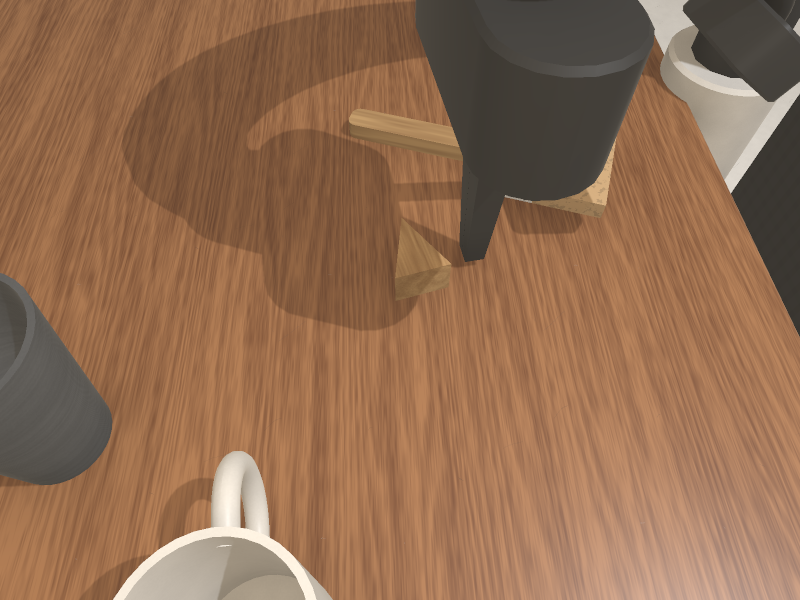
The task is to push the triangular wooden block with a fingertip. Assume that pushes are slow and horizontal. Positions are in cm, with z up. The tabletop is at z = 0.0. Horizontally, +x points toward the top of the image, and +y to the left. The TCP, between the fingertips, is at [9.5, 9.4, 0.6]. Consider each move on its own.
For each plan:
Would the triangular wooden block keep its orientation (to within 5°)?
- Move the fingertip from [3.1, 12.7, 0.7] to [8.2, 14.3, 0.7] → No
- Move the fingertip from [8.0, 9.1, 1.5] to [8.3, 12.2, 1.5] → No
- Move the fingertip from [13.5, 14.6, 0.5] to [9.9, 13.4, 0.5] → Yes
